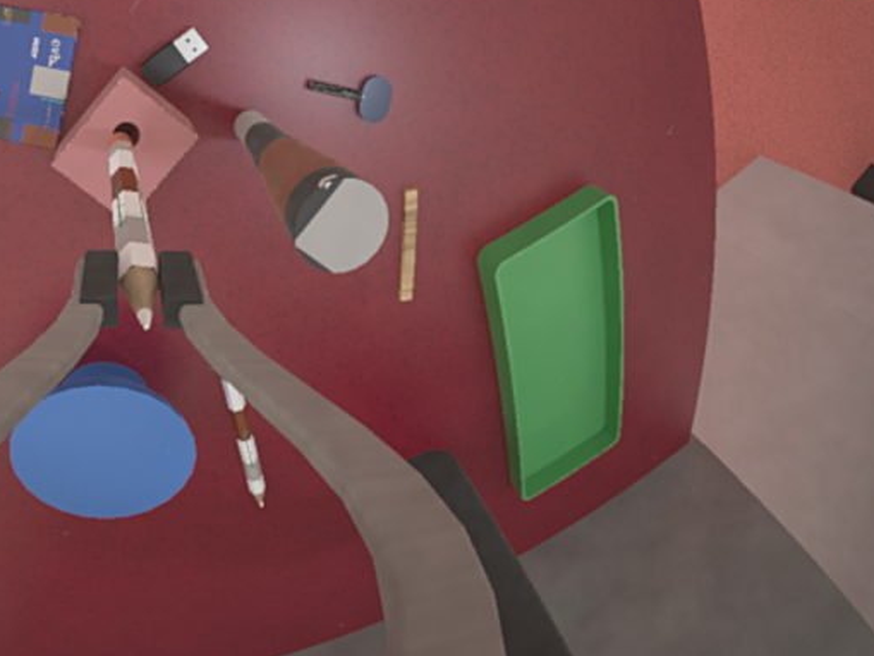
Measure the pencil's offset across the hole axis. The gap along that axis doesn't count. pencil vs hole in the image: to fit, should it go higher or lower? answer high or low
high
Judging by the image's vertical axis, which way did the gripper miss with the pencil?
Down
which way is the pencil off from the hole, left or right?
left
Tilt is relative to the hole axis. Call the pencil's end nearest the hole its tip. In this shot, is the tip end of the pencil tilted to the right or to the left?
It's tilted to the left.
